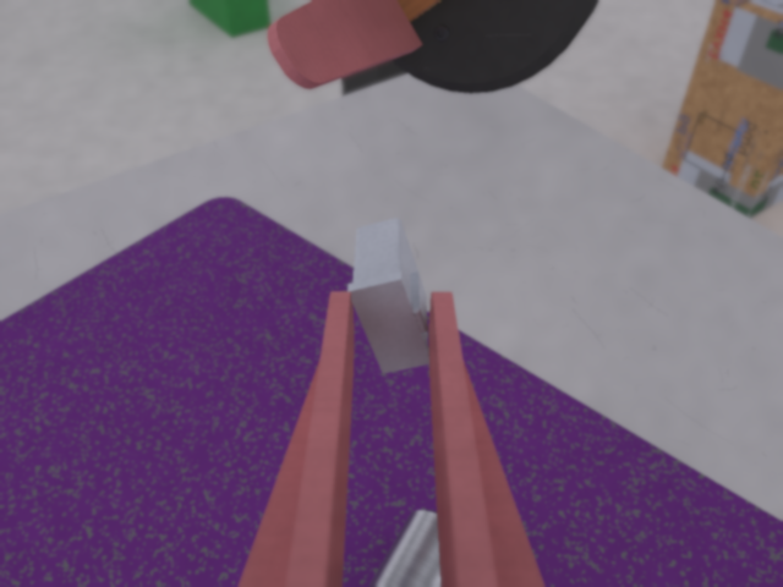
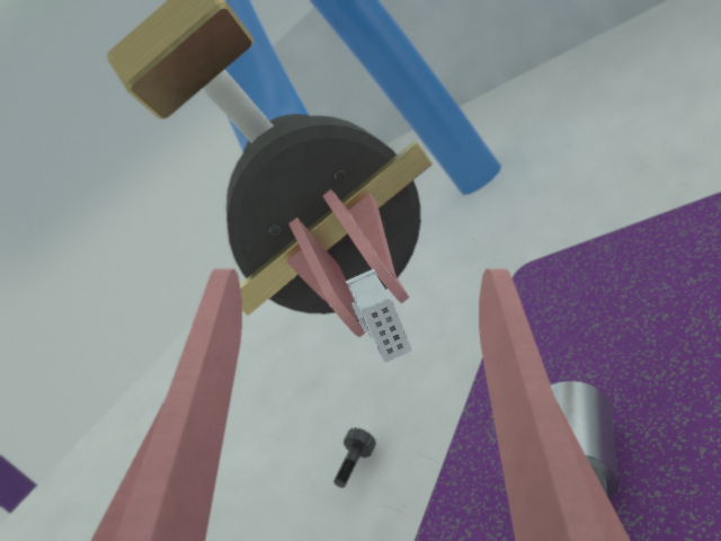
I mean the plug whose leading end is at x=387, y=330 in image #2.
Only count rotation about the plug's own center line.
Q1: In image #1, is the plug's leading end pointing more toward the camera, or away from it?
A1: away
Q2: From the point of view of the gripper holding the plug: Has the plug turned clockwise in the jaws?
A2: no
